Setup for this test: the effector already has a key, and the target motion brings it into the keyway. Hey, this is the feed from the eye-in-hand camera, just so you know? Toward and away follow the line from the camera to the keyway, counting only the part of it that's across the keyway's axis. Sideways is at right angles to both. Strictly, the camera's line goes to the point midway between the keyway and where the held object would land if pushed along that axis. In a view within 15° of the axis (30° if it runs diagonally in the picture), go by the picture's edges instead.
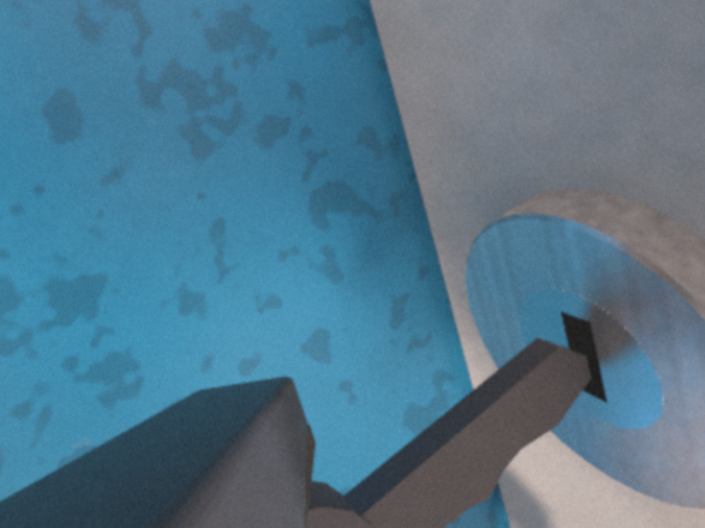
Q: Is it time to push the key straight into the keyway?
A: Yes. It's lined up and straight, so push it straight in.
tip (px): [577, 362]
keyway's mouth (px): [584, 356]
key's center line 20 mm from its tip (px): [423, 498]
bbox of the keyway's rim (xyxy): [560, 310, 608, 403]
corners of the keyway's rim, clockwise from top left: [560, 310], [590, 321], [608, 403], [577, 388]
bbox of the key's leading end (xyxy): [563, 346, 591, 378]
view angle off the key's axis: 54 degrees
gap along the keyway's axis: 0.0011 m
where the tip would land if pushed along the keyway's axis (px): [584, 355]
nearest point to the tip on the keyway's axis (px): [576, 362]
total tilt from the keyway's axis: 0 degrees
